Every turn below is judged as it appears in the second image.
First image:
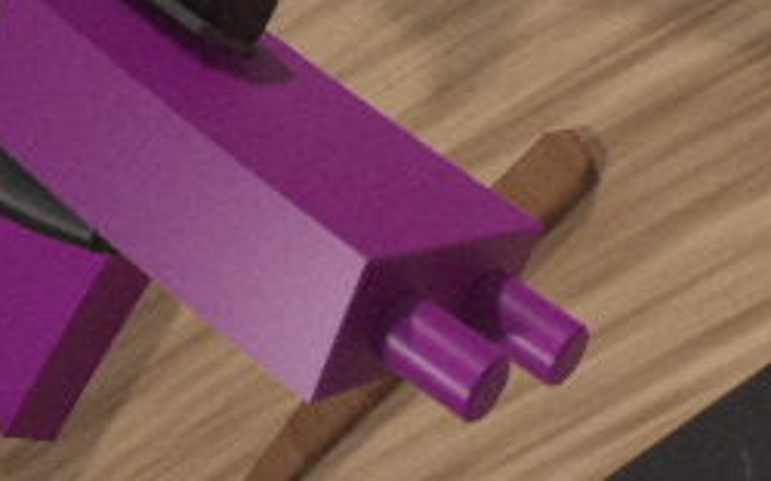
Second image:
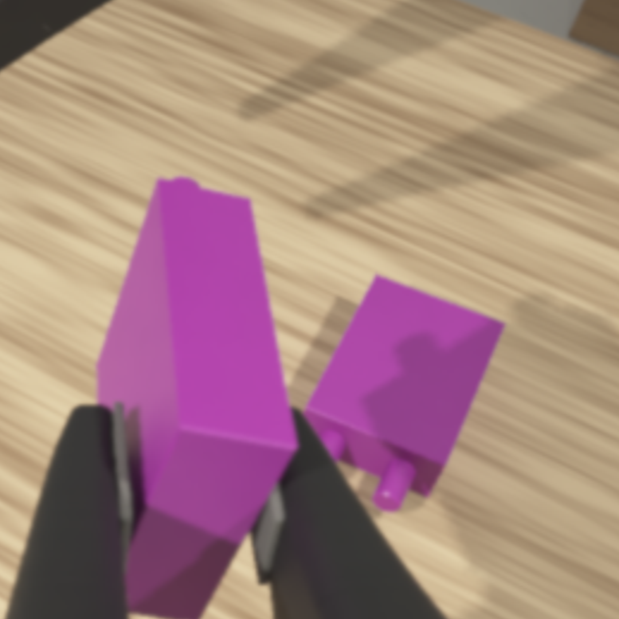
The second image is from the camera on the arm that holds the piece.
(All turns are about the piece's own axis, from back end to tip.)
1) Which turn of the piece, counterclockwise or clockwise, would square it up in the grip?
Counterclockwise
